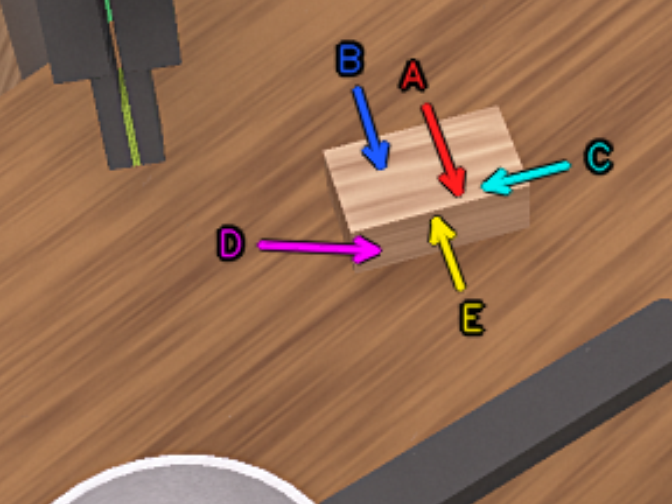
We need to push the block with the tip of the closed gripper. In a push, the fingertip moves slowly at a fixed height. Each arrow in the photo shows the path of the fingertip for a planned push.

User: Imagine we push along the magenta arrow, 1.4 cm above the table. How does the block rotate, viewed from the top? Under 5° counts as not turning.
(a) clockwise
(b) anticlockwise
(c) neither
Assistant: b
